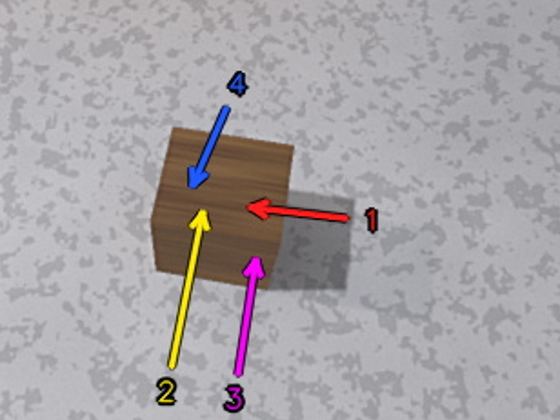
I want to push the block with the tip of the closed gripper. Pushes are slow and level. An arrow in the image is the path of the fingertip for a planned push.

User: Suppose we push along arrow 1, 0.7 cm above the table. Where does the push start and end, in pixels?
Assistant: From [345, 218] to [251, 207]

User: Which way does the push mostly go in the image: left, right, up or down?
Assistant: left

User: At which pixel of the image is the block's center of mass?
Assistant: [221, 211]

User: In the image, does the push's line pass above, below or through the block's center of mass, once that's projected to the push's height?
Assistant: Above it

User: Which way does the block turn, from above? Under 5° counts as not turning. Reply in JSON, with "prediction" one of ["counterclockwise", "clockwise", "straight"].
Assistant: {"prediction": "counterclockwise"}
